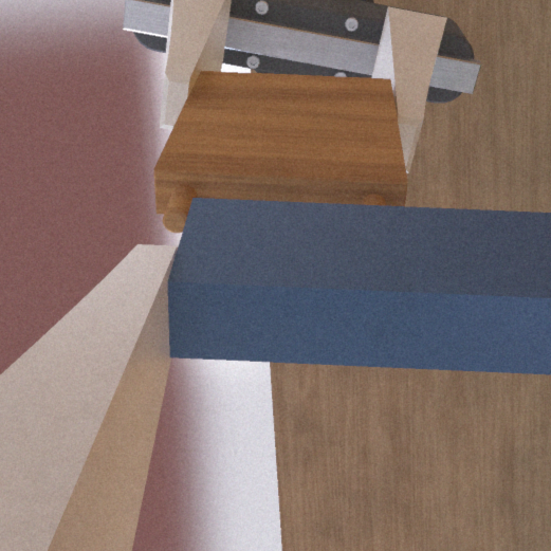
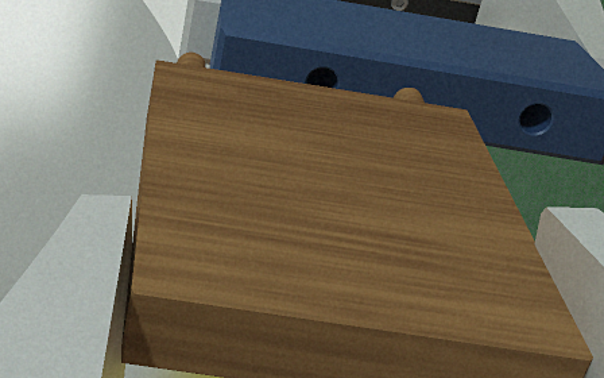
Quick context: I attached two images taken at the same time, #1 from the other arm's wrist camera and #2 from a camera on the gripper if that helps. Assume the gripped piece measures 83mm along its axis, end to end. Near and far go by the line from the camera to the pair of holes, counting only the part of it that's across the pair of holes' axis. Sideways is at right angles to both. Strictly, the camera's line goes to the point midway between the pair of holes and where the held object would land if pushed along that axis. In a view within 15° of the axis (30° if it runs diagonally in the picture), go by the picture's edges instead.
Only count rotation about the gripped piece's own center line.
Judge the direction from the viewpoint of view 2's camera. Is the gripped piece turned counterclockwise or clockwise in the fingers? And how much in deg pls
8° clockwise
